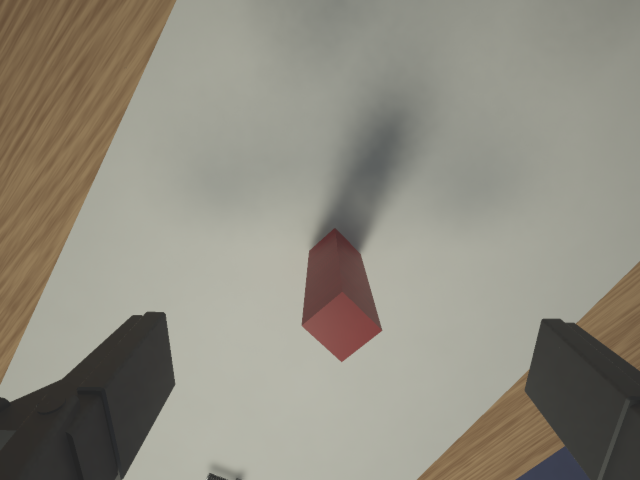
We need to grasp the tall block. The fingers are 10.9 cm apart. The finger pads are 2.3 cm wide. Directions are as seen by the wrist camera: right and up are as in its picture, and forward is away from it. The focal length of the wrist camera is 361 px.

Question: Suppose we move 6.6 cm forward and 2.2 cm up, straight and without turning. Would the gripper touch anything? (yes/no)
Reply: no

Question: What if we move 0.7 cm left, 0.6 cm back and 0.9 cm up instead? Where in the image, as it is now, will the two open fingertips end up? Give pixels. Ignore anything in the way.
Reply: (138, 323) and (521, 330)

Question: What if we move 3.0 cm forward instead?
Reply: (203, 326) and (486, 331)
